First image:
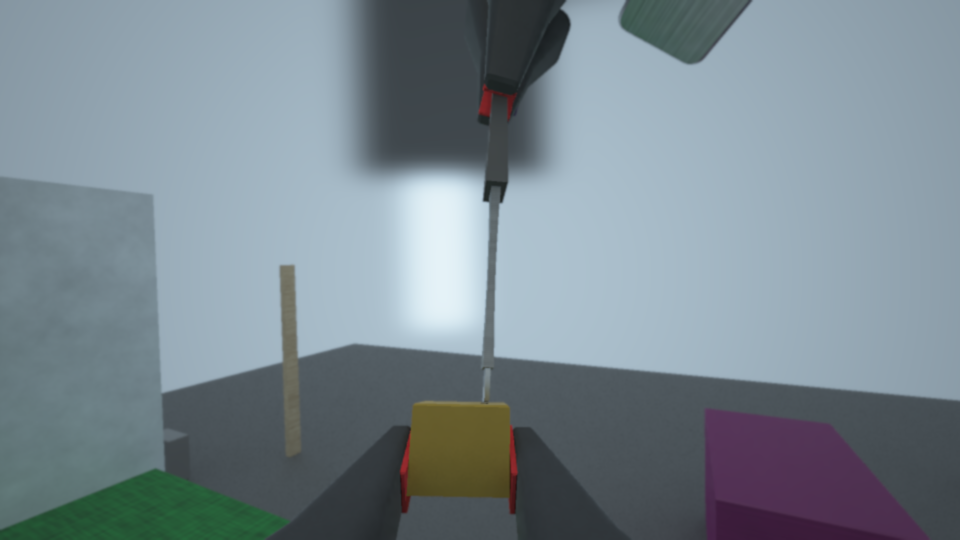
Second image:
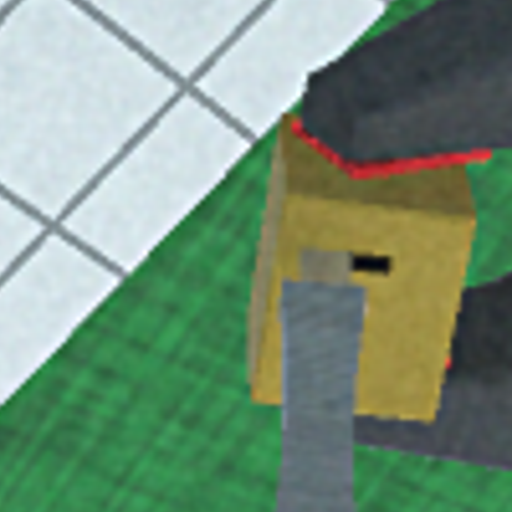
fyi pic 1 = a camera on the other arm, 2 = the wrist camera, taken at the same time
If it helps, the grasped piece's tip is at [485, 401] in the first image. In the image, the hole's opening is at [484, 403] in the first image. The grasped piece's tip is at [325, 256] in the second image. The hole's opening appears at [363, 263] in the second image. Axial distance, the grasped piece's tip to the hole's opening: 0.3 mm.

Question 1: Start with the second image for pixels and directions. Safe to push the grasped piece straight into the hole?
Not yet. Tilt the grasped piece's rear end 3° right and 2° to the far side, pivoting on its leading end. Twist it 5° clockwise, as seen from its rear end. Shift the grasped piece 2.9 mm right and 1.1 mm to the far side. Then push it straight in.
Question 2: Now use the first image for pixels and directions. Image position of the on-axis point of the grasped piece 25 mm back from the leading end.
[490, 292]
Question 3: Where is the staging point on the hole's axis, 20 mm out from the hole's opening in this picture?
[486, 310]
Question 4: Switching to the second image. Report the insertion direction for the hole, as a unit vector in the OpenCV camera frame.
[-0.06, -0.44, 0.89]
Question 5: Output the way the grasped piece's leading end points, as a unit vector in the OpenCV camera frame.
[-0.01, -0.41, 0.91]
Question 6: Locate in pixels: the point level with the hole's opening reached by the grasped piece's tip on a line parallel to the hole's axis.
[324, 254]
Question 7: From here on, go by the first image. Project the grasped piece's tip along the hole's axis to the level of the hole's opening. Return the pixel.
[485, 402]
